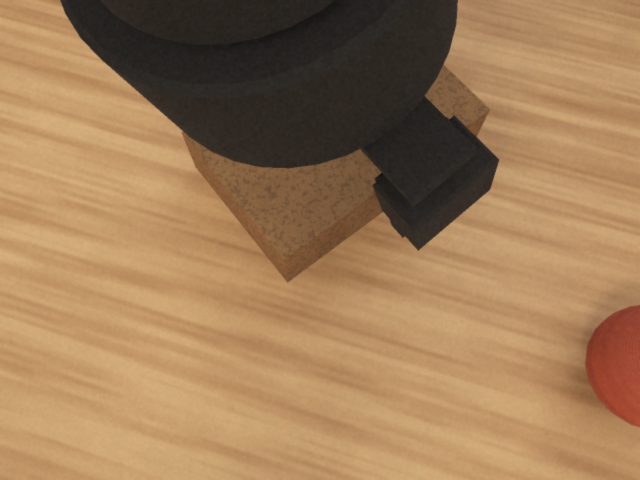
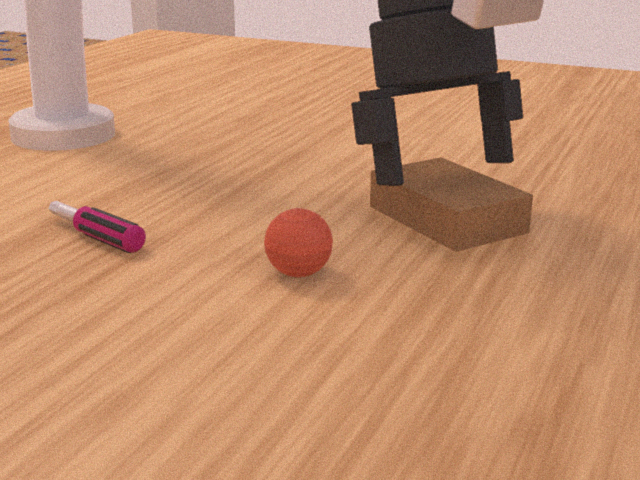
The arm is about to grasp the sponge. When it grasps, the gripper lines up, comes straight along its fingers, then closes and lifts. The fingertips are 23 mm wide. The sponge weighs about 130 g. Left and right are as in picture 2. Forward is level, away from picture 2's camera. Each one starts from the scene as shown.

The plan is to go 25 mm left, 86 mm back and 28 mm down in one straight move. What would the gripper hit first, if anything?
The sponge

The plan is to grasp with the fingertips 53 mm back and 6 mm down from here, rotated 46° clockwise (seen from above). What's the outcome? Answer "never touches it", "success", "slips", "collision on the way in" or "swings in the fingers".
slips

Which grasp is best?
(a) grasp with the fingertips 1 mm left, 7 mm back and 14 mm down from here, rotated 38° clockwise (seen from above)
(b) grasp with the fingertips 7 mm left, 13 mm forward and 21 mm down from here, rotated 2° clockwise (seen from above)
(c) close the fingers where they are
(b)

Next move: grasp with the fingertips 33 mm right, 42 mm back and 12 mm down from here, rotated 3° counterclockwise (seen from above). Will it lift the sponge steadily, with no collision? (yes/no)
yes

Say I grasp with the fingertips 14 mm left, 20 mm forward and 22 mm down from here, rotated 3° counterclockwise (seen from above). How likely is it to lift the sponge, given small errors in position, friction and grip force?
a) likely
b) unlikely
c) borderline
a

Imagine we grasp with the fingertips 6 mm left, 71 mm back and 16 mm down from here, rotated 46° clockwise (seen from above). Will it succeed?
No.

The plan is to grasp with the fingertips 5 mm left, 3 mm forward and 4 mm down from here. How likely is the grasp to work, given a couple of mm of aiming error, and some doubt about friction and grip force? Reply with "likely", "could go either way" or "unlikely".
could go either way

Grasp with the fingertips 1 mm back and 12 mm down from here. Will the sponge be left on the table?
No

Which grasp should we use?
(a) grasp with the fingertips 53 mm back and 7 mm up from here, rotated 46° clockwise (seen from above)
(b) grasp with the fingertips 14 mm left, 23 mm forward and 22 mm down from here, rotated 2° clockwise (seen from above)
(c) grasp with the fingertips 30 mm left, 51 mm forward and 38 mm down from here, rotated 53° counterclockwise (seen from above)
(b)

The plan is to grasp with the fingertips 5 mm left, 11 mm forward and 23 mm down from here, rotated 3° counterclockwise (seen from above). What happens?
It's held firmly, and lifts cleanly.
